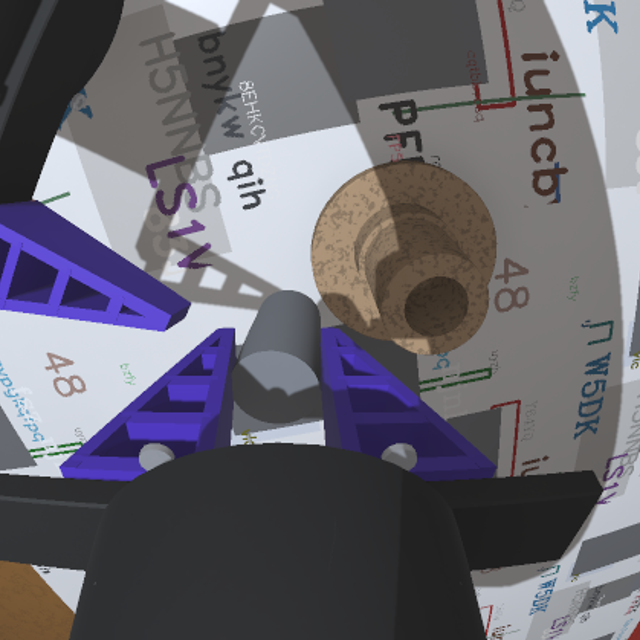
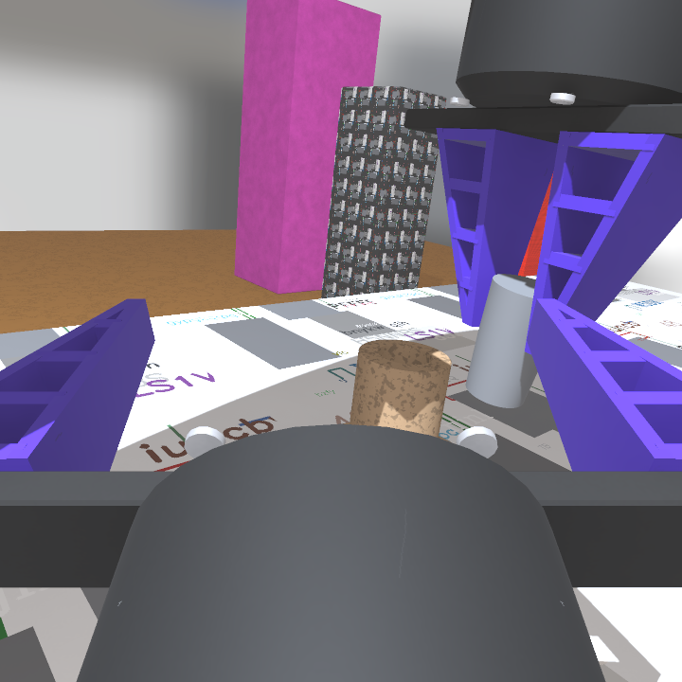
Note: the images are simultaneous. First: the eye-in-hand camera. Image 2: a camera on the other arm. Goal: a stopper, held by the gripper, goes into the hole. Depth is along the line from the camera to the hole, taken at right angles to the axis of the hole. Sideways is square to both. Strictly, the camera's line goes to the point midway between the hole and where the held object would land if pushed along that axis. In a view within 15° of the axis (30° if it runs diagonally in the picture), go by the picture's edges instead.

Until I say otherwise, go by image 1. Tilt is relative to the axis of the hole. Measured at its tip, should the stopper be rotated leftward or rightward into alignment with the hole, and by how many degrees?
Leftward, 7°
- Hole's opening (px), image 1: (436, 307)
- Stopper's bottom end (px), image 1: (289, 317)
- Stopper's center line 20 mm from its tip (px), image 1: (281, 356)
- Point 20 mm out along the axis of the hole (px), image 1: (456, 341)
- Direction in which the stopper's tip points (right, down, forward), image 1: [0.12, -0.56, 0.82]
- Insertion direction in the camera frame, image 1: [0.00, -0.55, 0.84]
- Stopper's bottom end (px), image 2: (494, 392)
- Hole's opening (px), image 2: (405, 354)
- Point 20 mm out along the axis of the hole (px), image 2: (412, 302)
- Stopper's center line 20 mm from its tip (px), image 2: (514, 332)
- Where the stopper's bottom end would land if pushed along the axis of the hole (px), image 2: (491, 404)
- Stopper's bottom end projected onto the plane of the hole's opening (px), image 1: (289, 311)
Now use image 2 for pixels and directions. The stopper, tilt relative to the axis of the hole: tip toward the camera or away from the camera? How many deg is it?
Away, 4°
